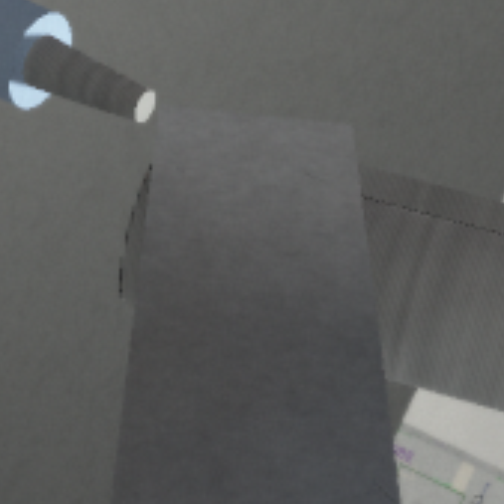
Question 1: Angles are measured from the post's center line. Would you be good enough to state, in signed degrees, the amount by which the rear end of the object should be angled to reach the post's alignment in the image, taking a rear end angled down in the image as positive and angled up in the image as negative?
+8.9°

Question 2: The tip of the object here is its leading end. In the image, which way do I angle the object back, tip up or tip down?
Tip up

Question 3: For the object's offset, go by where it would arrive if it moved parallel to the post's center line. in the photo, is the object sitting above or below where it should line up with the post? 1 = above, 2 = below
2

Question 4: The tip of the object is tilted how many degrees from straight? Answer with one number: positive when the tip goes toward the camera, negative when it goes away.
+14.0°
